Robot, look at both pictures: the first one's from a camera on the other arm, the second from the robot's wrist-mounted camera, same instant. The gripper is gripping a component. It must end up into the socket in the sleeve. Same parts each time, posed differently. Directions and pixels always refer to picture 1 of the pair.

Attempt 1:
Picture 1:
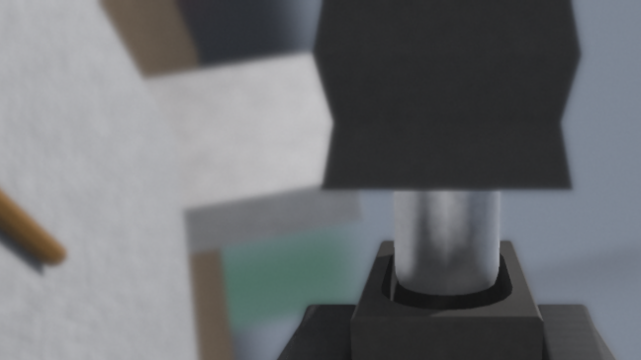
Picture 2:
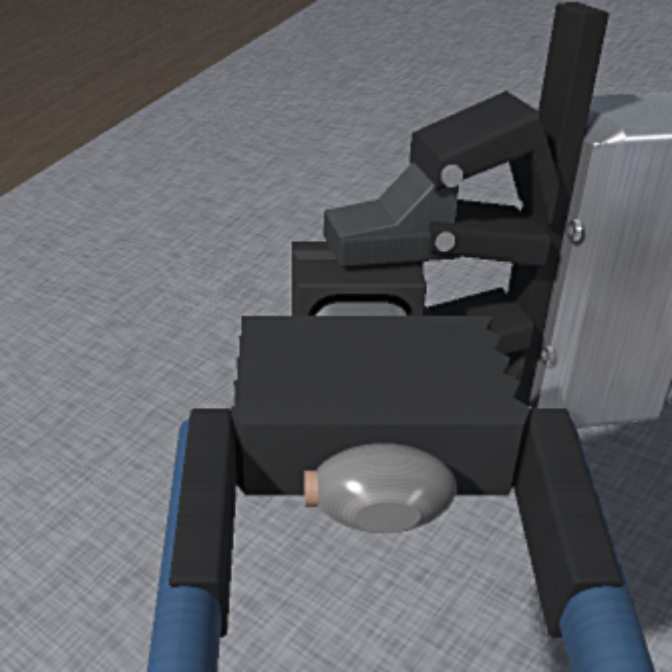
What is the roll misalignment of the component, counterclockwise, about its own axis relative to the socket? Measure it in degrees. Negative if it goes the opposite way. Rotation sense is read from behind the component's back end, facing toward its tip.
0
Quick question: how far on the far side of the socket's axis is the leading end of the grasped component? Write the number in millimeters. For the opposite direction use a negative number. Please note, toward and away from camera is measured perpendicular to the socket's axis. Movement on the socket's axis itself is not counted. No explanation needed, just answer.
0.0
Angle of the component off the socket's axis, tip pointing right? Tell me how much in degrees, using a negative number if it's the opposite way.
0
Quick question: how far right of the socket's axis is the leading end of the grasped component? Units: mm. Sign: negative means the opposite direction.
0.0
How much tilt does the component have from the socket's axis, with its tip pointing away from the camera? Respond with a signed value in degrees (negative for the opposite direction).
0
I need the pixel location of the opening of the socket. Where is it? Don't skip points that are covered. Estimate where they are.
(446, 271)

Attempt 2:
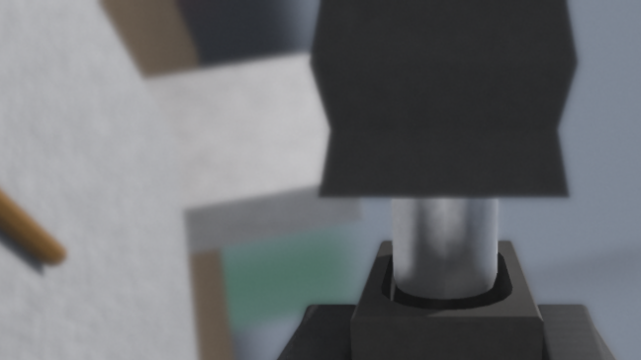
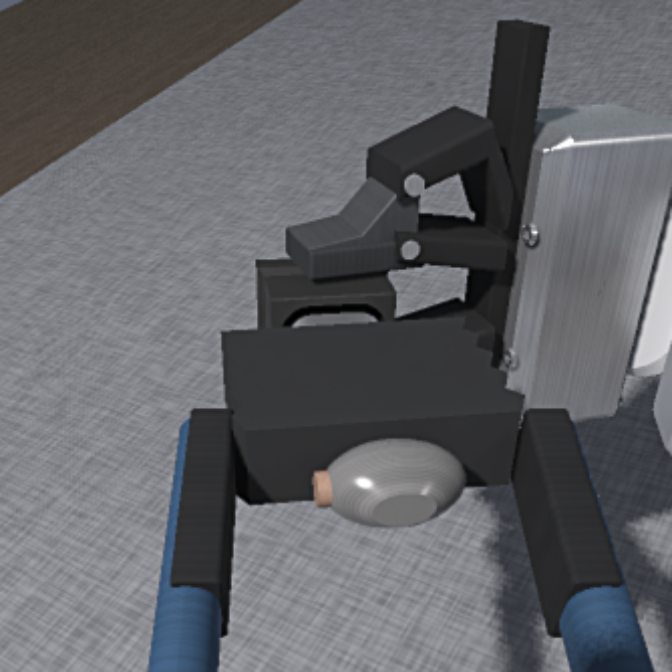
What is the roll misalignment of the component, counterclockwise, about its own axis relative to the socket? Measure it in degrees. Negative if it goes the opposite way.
0
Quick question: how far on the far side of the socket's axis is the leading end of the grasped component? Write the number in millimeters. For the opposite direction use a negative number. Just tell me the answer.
0.0
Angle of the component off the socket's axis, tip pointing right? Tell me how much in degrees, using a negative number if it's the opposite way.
0
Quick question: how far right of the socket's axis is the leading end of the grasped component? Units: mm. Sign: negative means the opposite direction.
-0.2
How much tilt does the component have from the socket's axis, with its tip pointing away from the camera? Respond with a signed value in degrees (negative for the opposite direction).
0
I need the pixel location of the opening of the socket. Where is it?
(446, 271)

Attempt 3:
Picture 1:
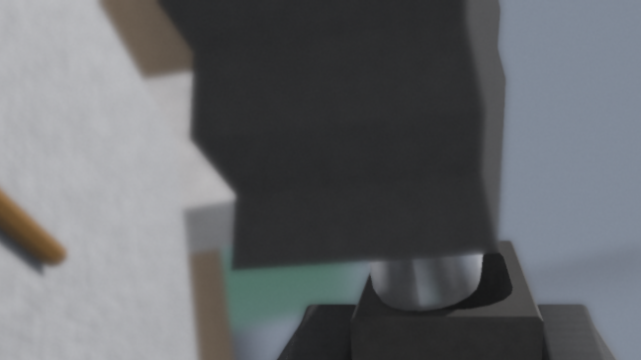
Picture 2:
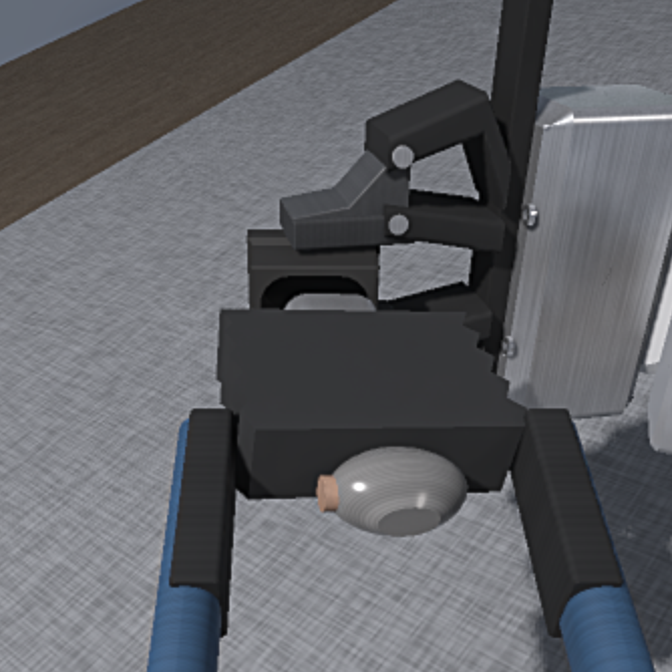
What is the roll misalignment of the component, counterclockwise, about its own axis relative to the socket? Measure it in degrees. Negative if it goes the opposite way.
-6
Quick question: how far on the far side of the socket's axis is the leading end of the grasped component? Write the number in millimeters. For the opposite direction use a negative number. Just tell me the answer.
-3.3
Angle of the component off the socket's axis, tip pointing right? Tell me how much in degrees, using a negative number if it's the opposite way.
7
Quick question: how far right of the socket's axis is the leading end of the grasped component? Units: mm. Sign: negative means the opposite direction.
-1.4
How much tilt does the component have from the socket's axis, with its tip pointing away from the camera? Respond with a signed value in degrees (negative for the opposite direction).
10
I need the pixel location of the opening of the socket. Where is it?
(446, 271)

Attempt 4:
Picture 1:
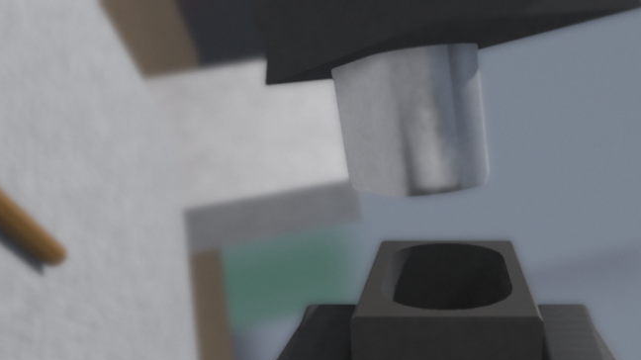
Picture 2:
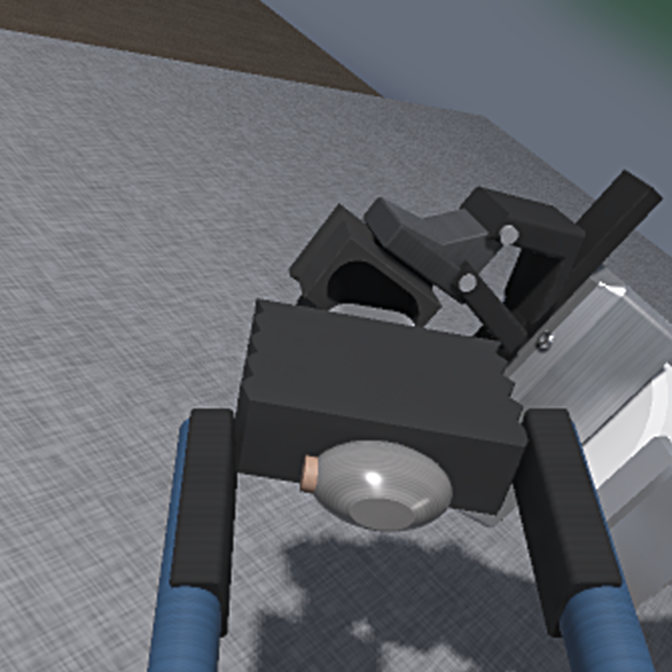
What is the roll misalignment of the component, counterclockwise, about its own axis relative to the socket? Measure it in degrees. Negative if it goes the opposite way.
27
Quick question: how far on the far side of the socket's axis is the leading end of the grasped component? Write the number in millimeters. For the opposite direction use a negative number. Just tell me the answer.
0.5
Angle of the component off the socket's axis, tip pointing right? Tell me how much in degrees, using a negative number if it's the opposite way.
7
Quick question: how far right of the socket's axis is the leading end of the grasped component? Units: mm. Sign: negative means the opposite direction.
-3.5
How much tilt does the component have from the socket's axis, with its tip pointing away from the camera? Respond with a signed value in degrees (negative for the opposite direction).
-3
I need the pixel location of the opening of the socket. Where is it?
(446, 271)

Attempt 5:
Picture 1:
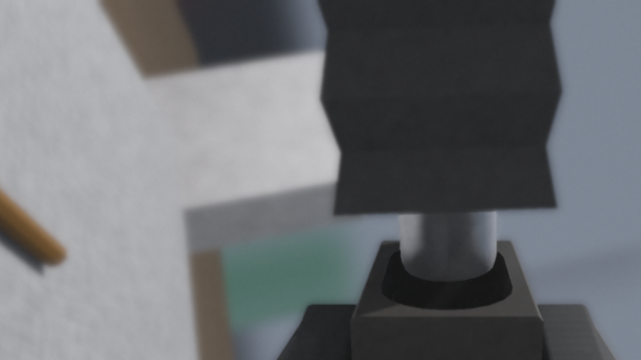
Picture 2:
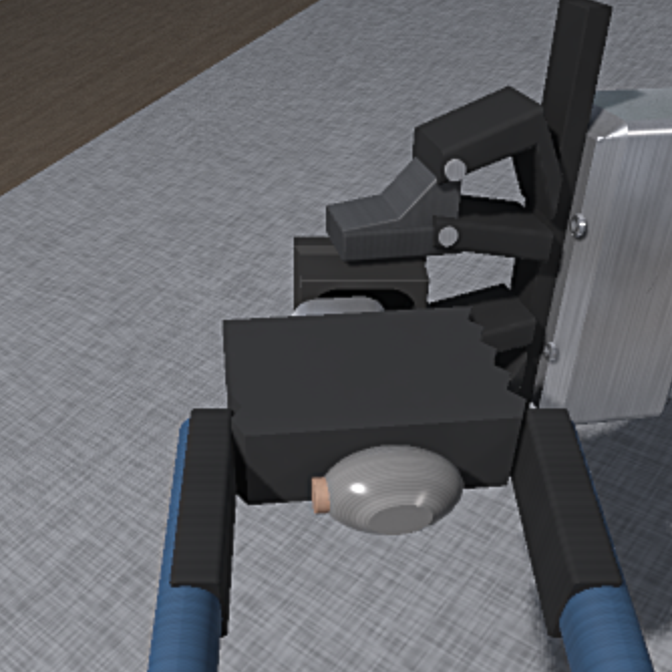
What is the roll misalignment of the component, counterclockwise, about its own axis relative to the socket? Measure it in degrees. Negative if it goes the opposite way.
0
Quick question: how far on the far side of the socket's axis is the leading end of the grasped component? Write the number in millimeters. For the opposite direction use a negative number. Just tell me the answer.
6.1
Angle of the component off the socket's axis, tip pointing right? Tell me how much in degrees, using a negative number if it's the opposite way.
2
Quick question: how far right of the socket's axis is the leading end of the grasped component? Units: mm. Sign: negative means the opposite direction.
0.2
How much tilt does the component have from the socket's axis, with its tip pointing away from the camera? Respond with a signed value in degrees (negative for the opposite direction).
7
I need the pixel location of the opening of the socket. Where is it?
(446, 271)

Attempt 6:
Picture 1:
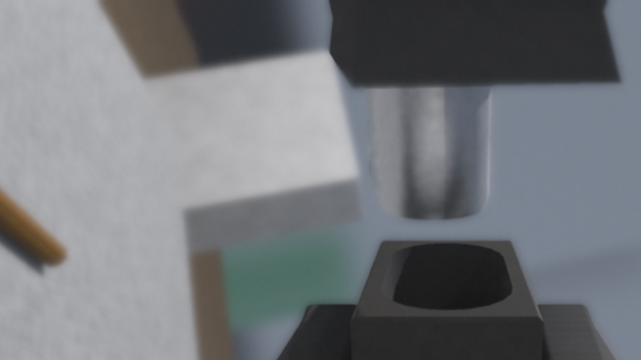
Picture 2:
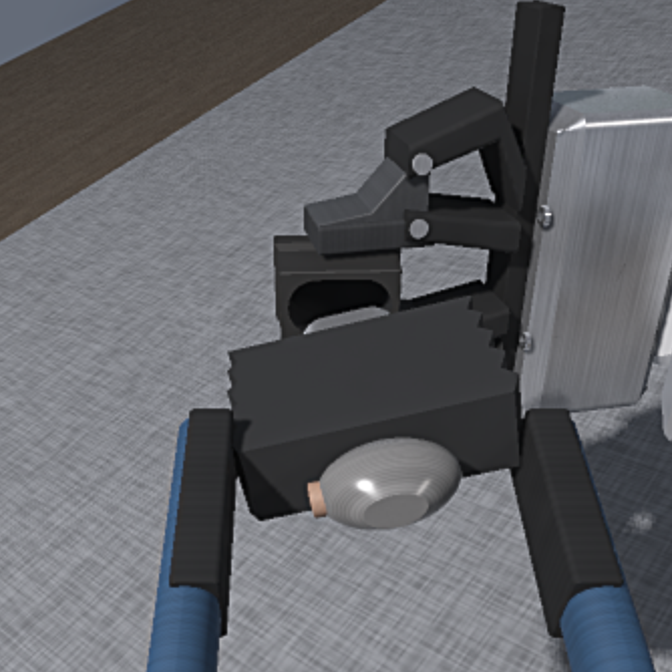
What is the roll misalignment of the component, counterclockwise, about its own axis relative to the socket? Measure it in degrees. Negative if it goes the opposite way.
11
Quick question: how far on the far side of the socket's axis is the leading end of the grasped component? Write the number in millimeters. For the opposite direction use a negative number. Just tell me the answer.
-1.6
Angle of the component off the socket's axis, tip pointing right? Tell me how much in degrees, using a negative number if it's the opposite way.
0
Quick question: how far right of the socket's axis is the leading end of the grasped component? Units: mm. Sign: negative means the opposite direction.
-2.4
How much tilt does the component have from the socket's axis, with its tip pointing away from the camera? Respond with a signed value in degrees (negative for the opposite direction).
3
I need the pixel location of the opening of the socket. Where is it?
(446, 271)
